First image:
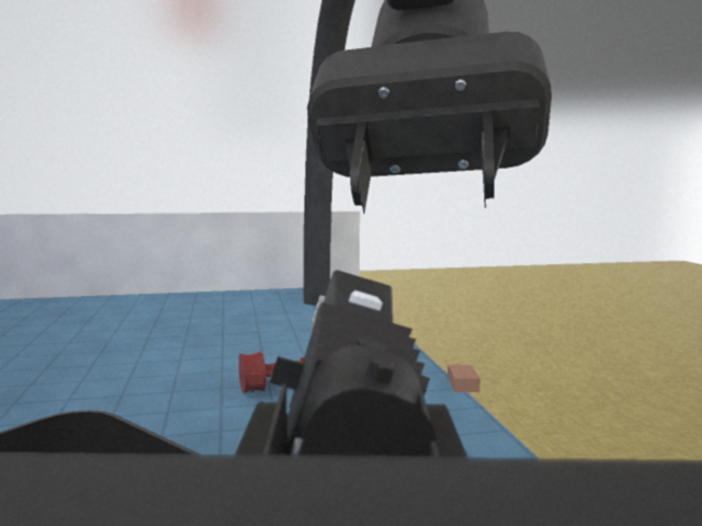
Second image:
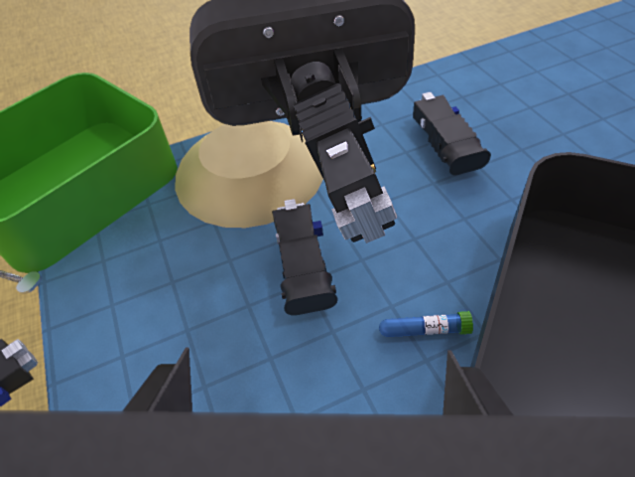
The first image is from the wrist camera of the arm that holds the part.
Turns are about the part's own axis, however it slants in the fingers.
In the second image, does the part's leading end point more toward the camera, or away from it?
toward
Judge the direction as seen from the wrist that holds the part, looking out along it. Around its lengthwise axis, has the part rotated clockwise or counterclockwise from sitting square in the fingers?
clockwise
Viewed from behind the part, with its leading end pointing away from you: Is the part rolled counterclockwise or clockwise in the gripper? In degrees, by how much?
clockwise, 17°
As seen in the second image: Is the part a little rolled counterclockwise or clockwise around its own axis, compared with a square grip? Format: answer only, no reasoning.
counterclockwise
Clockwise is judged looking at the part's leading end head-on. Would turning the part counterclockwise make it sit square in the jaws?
no
